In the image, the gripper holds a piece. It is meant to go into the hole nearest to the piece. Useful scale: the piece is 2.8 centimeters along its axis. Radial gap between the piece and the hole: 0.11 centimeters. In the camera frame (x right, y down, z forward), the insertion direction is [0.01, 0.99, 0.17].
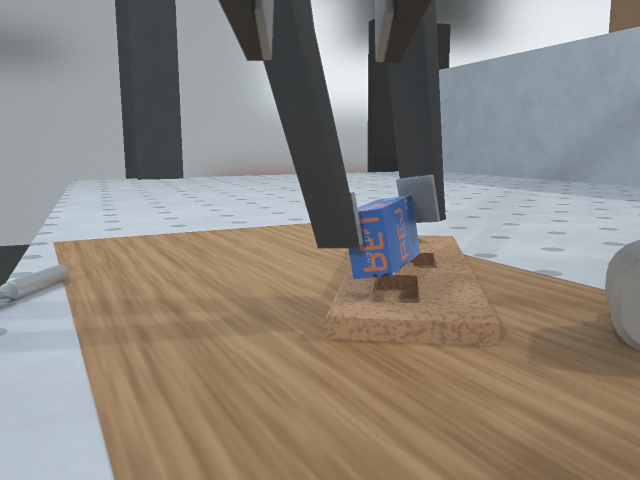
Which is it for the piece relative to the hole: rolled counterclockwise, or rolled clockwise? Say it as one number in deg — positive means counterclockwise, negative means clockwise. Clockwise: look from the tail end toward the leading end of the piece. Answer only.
-16

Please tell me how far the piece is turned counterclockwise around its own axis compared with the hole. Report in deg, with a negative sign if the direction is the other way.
-16

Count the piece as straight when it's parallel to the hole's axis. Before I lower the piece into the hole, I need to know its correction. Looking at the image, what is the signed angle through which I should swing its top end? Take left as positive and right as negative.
-10°

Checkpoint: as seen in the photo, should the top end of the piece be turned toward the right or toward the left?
right

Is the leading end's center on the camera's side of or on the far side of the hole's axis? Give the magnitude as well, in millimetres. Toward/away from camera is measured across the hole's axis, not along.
2.7 mm to the far side

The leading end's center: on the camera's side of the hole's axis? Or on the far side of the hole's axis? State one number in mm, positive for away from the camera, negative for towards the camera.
2.7

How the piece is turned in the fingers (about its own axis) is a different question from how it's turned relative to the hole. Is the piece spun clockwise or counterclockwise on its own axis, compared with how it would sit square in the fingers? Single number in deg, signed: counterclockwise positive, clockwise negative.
25
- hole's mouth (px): [396, 287]
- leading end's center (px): [389, 264]
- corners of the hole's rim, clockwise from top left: [376, 274], [417, 275], [419, 303], [370, 301]
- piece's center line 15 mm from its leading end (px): [383, 231]
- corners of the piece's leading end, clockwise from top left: [352, 279], [386, 255], [421, 252], [392, 276]
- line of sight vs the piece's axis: 79°
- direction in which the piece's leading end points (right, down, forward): [0.17, 0.98, 0.13]
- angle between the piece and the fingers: 0°
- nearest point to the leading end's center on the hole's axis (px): [396, 266]
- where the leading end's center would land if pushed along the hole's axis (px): [388, 285]
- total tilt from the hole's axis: 10°
